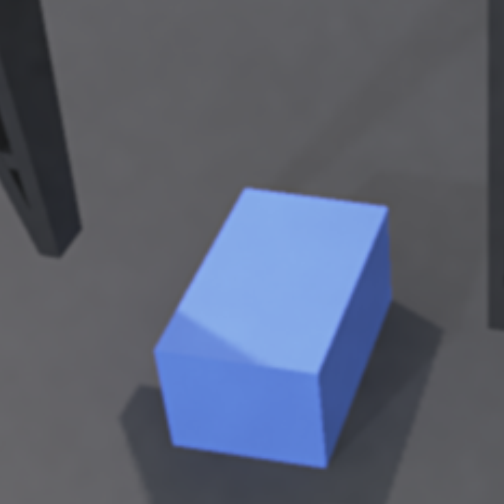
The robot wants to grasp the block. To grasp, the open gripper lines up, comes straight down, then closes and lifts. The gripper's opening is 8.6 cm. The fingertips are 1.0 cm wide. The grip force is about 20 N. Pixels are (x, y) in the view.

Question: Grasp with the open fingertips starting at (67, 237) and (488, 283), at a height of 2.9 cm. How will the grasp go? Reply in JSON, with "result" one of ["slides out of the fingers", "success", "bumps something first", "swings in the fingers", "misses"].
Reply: {"result": "misses"}
